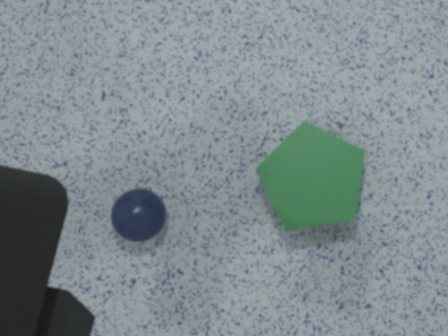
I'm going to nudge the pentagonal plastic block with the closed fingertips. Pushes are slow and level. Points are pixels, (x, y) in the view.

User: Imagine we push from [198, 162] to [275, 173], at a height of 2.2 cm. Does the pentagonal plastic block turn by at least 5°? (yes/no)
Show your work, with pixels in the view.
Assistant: In the view, it goes mostly right.
The center of mass is at [313, 179].
The push's line passes through the center of mass.
Pushing right, through the center of mass, slides it with almost no turn.
Answer: no
